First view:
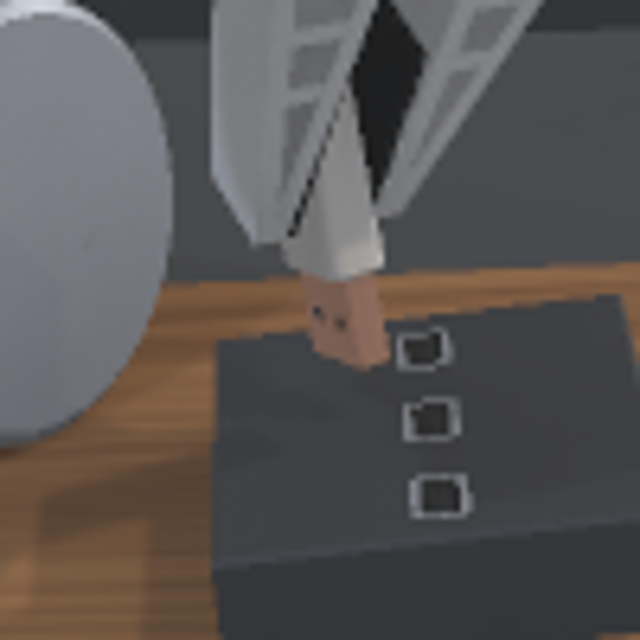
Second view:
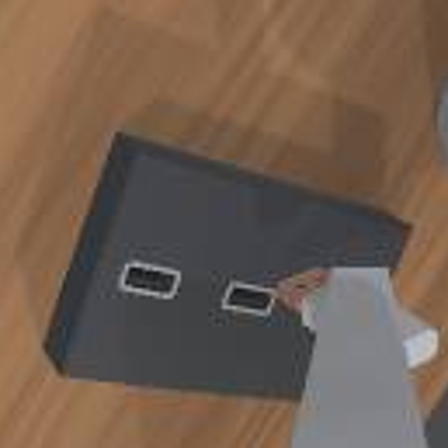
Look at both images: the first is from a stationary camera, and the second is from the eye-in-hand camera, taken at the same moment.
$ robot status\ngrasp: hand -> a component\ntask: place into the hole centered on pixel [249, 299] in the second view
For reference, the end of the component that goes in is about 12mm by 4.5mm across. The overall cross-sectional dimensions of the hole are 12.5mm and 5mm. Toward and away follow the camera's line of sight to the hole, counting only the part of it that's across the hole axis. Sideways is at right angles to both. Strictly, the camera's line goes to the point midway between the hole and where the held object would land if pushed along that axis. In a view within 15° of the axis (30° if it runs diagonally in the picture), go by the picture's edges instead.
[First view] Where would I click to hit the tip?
(352, 356)

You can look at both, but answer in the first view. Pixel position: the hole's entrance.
(431, 420)

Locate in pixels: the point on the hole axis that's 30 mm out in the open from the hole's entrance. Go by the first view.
(401, 189)

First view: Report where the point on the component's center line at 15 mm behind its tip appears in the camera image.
(331, 243)

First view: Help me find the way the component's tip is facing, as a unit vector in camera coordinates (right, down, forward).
[0.19, 0.98, 0.08]

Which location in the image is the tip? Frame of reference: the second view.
(298, 282)

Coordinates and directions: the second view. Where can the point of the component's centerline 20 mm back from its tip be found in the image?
(348, 314)

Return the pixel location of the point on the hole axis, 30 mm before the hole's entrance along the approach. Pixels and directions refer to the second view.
(317, 357)

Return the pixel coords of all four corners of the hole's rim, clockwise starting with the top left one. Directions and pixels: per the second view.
(232, 285), (273, 293), (266, 311), (225, 304)

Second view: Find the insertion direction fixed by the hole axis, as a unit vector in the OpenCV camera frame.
[-0.57, -0.30, 0.77]

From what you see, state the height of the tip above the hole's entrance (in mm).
7.4

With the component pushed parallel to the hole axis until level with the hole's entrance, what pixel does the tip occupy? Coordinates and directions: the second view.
(282, 270)

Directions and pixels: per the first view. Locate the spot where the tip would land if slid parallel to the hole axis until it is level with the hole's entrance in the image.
(359, 412)

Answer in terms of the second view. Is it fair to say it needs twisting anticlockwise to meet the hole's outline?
No

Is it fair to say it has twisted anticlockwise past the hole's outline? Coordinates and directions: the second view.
Yes

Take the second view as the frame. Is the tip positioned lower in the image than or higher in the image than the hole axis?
higher

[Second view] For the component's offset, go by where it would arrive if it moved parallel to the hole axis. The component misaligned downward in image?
No

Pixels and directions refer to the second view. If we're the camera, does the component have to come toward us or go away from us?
toward us

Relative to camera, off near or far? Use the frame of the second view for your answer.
Far

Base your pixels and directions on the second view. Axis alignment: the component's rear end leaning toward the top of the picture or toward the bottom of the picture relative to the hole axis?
up
